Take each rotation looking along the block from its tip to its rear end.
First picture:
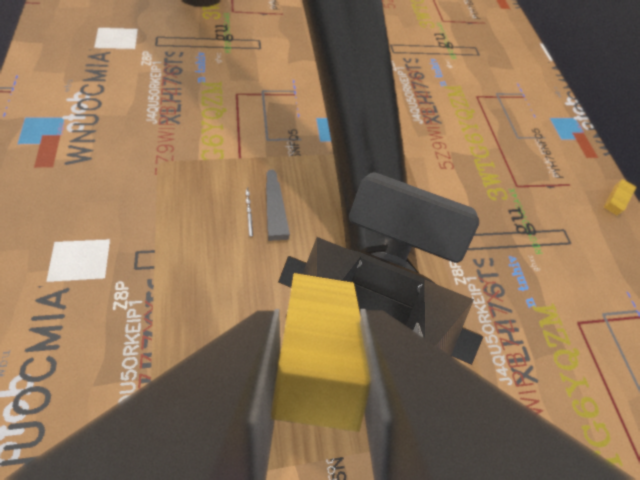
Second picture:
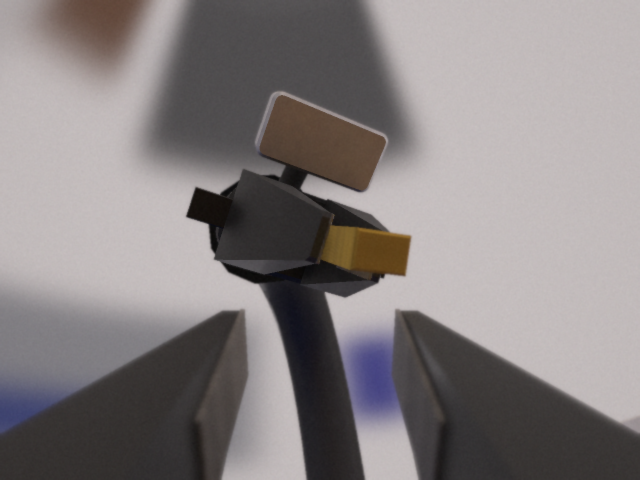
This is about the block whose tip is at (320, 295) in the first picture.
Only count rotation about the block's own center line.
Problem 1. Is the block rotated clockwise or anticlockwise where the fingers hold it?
Anticlockwise
